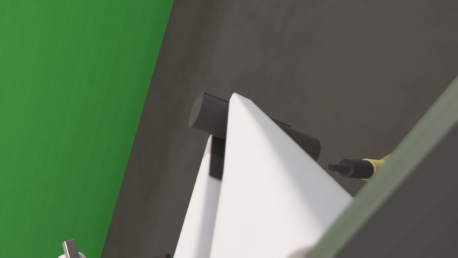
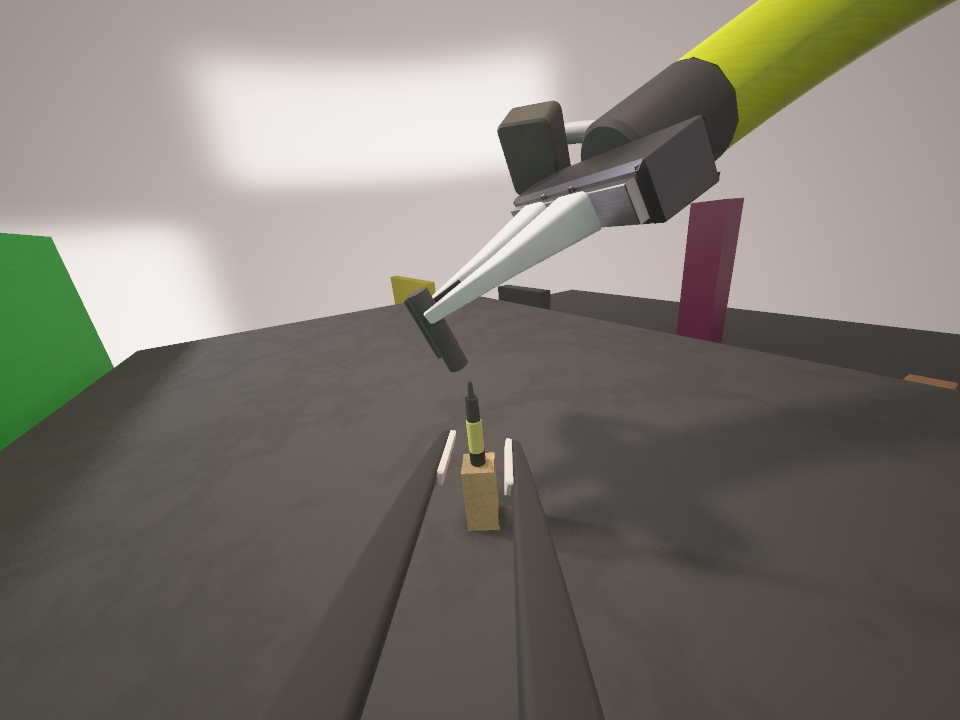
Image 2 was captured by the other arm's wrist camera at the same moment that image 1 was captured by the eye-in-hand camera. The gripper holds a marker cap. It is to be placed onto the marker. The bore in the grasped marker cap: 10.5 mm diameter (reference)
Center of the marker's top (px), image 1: x=330, y=167
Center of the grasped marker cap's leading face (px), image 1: x=310, y=153
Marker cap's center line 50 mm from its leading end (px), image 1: x=205, y=114
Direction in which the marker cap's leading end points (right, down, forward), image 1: [0.89, 0.32, 0.32]
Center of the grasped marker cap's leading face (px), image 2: x=459, y=366
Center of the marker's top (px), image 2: x=469, y=382
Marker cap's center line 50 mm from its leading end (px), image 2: x=419, y=298
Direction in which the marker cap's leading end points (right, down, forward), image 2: [0.44, 0.80, 0.41]
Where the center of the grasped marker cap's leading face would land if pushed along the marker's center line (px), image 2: x=460, y=382
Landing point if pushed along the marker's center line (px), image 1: x=327, y=154
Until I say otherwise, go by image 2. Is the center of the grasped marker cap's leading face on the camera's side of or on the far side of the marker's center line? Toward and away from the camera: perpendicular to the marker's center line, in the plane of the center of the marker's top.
Far side
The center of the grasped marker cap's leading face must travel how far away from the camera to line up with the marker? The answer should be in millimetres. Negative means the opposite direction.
-2
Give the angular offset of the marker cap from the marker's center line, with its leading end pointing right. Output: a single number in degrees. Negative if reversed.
+21
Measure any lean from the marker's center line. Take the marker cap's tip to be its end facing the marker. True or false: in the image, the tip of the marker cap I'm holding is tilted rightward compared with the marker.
True
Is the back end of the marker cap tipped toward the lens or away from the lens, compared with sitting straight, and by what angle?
Toward the lens, 5°
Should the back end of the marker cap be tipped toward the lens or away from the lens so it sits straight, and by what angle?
Away from the lens, 5°
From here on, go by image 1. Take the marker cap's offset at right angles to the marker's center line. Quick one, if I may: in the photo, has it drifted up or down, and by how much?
Up, 5 mm
